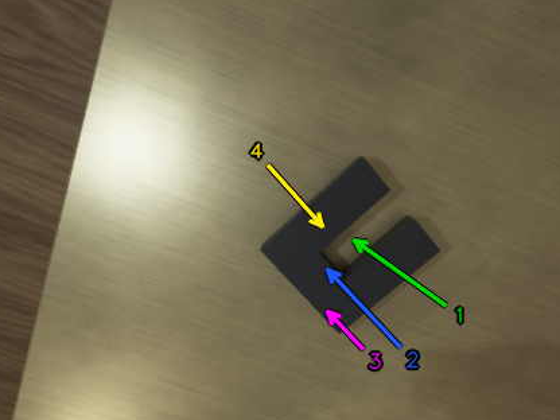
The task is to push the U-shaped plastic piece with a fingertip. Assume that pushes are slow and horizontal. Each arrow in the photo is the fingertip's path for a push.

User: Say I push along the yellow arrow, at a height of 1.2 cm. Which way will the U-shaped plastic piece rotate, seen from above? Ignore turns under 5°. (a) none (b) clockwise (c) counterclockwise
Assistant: a
